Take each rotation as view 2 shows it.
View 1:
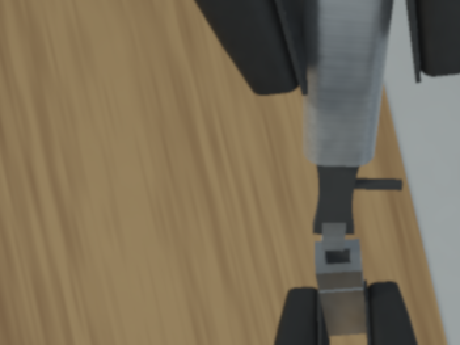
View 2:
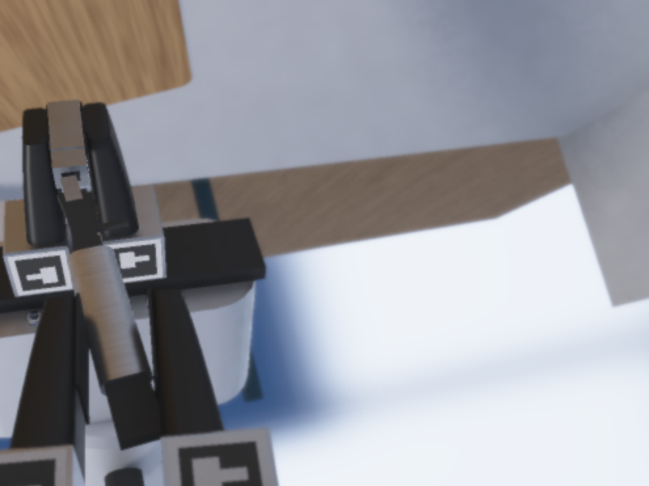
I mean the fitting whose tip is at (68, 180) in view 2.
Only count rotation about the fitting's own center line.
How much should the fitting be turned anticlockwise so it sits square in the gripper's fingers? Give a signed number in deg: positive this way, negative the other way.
0
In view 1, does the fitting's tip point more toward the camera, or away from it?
away
